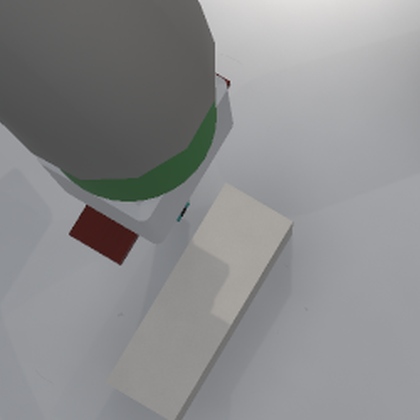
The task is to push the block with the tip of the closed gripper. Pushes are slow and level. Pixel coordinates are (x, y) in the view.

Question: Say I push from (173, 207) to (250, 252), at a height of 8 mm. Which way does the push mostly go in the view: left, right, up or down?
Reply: right

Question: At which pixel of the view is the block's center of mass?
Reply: (202, 305)

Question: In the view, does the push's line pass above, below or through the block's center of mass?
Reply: Above it

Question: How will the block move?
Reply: It slides, and turns clockwise by about 25° (seen from above).
